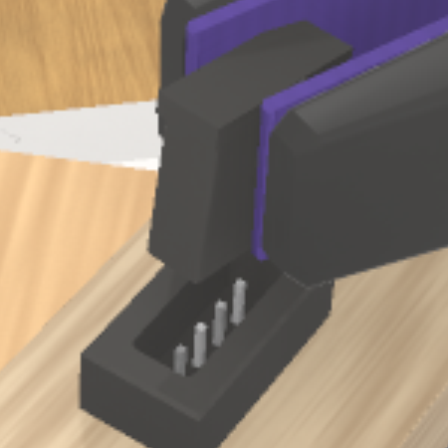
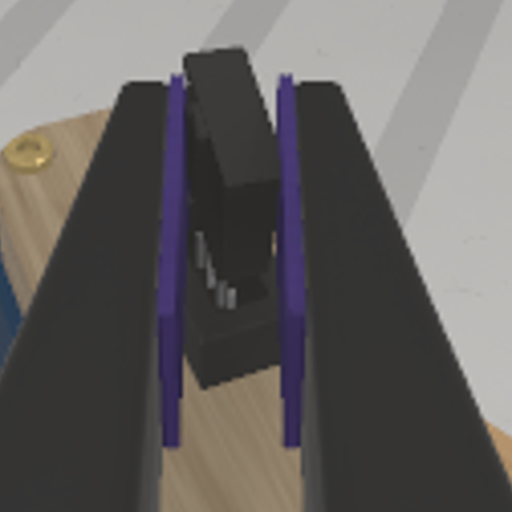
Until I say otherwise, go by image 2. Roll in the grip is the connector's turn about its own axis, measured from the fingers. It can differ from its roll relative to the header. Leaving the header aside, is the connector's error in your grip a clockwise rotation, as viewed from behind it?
No
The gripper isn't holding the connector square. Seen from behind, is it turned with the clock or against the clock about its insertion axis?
It's turned against the clock.
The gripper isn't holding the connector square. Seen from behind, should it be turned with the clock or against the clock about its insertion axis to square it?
It should be turned with the clock.
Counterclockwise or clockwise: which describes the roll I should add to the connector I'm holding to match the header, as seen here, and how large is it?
Counterclockwise, 8°.
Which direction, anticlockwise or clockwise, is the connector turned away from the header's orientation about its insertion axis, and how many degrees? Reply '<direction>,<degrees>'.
clockwise,8
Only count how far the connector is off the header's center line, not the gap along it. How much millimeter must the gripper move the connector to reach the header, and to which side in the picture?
1 mm to the left
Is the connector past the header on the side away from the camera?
No
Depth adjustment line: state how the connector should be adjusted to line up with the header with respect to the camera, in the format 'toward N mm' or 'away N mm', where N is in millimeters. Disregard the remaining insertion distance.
away 2 mm
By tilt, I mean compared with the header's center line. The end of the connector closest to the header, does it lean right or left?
It leans left.
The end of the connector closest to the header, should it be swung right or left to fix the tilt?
It should be swung right.
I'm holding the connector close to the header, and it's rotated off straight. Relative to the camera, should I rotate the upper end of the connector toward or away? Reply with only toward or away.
away
